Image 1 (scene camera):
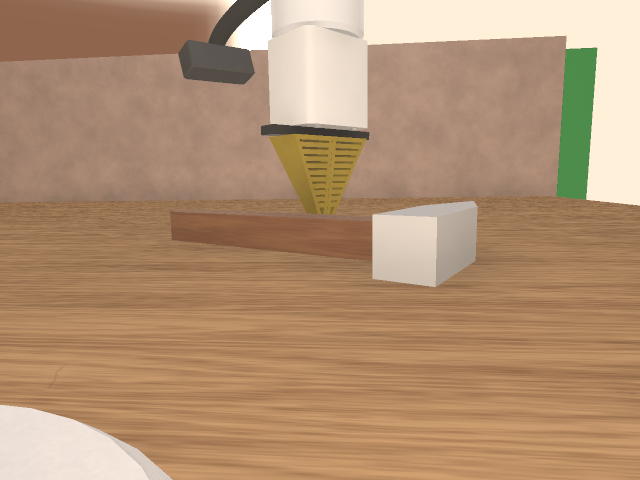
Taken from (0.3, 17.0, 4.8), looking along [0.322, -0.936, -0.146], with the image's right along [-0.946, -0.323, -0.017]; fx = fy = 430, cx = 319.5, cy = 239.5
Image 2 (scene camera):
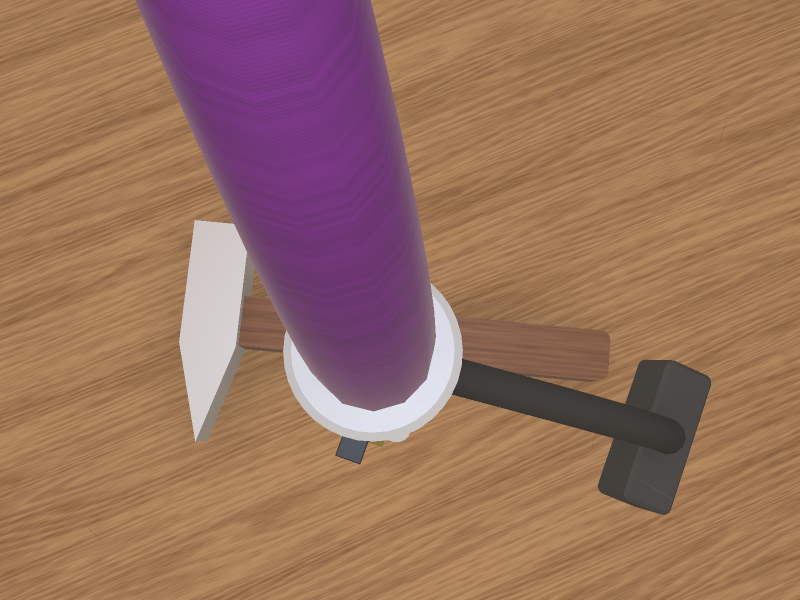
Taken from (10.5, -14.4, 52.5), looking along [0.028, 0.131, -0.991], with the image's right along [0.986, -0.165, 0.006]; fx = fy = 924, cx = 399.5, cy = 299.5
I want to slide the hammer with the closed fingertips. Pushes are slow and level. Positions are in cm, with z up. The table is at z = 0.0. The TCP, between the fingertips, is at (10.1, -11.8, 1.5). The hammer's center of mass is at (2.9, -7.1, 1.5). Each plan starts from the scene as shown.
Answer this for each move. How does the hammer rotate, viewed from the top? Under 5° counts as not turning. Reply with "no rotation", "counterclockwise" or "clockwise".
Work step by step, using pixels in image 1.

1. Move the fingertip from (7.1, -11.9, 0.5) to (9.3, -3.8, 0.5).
Center of mass: (417, 235)
Path: (362, 238) to (289, 258)
Looking along the push, its line passes 5.4 cm right of the center of mass.
Pushing on the right turns it counterclockwise.
Answer: counterclockwise

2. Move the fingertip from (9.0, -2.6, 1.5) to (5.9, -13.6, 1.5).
Center of mass: (417, 235)
Path: (284, 243) to (384, 222)
Looking along the push, its line passes 4.7 cm left of the center of mass.
Pushing on the left turns it clockwise.
Answer: clockwise
